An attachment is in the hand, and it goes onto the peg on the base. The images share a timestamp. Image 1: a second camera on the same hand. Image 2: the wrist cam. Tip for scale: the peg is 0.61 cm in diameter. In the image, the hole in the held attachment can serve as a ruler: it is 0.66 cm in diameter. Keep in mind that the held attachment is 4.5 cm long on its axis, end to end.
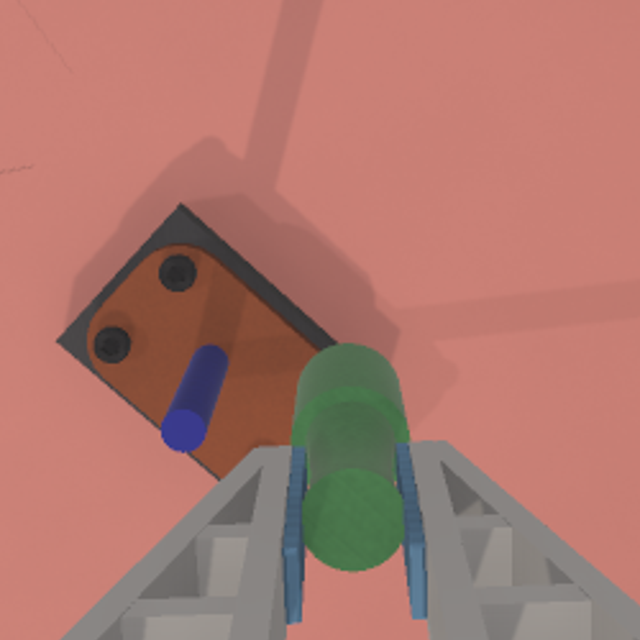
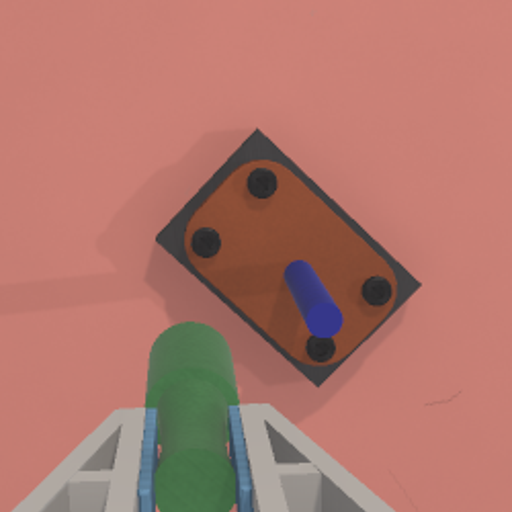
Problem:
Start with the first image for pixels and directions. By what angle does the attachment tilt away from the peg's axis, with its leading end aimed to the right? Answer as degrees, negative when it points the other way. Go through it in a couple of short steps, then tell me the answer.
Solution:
Leading end at (348, 393)
30 mm back along its center line: (351, 467)
If it were straight, that would be at (351, 475)
The difference has a component of 1.9 px to the left
At about 9.36 px/mm, that's 1.9 / 9.36 = 0.2 mm
Its tail end leans asin(0.2 / 30) = 0° that way
So: 0
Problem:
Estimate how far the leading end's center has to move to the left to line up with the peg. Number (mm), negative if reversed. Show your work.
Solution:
Leading end at (348, 393), peg at (183, 431)
Gap along the axis ≈ 2.8 mm
Pushed straight on, it lands at (348, 387)
Its miss has a component of 154.1 px to the right
Scale that way ≈ 7.46 px/mm
Offset = 154.1 / 7.46 = 20.7 mm
So: 20.7
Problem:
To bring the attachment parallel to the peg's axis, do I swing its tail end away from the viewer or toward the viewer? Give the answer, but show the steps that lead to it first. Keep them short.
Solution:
If it were straight, the attachment would be seen about 17° from end-on
It's seen about 15° from end-on
Its tail end leans 17 - 15 = 2° toward the viewer, so its leading end points away from the viewer
So: away
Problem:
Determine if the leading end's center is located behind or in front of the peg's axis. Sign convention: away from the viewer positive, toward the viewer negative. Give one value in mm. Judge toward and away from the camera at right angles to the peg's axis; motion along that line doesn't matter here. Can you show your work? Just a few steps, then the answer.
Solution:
The first image: leading end at (348, 393), peg at (183, 431)
The second image: leading end at (190, 361), peg at (324, 320)
Let g be the gap along the axis, d the offset away from the first image's camera, and s the offset to the right in the first image
s ≈ 20.7 mm
In the first image it looks -12.2 mm out along the axis: 0.34 g + 0.92 d - 0.18 s = -12.2
In the second image it looks -4.8 mm out along the axis: 0.3 g - 0.72 d - 0.63 s = -4.8
Solving: g = 2.8 mm, d = -10.3 mm
So: -10.3
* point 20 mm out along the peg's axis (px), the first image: (161, 485)
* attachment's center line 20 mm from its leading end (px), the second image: (192, 407)
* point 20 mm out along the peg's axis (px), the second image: (345, 356)
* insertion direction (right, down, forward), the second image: [-0.01, -0.22, 0.97]
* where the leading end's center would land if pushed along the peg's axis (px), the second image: (190, 355)
